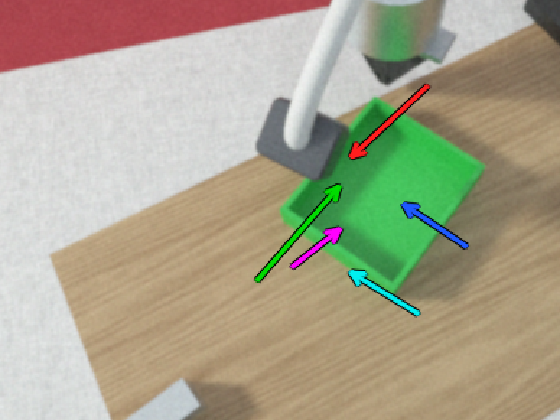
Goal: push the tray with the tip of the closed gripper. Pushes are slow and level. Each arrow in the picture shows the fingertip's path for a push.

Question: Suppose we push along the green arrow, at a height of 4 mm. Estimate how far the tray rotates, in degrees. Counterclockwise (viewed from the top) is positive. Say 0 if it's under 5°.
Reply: -16
